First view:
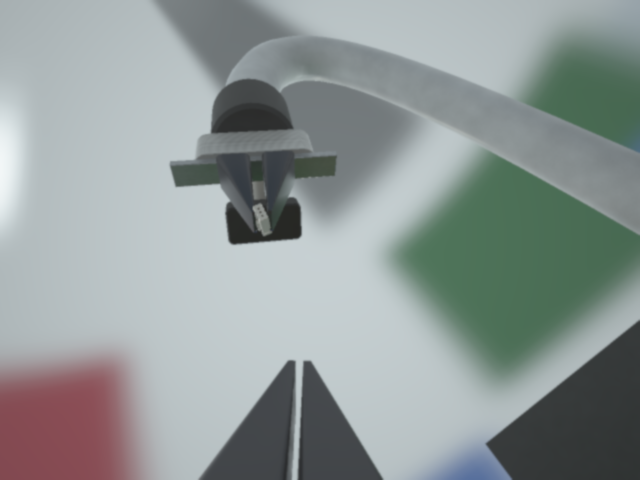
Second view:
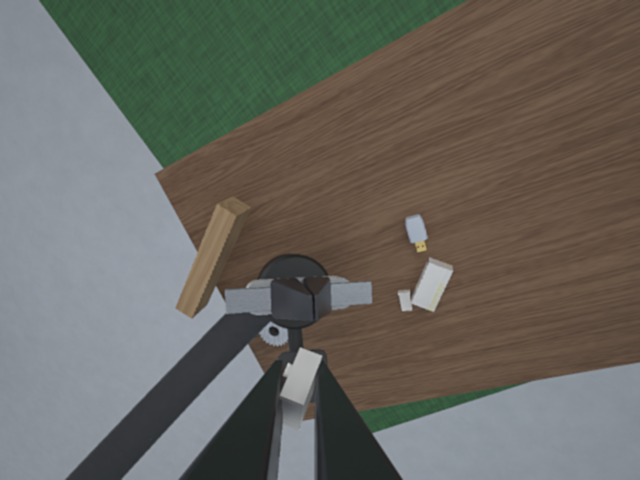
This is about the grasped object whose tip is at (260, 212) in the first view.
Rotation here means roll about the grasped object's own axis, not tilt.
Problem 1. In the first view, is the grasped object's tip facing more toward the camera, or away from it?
toward
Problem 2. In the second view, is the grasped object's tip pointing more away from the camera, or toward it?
away
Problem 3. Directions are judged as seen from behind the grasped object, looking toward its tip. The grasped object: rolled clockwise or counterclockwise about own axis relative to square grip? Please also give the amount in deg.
clockwise, 19°
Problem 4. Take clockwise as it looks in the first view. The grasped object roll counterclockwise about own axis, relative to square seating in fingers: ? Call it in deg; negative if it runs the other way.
19
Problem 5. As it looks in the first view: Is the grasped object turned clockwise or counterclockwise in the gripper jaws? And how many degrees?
counterclockwise, 19°
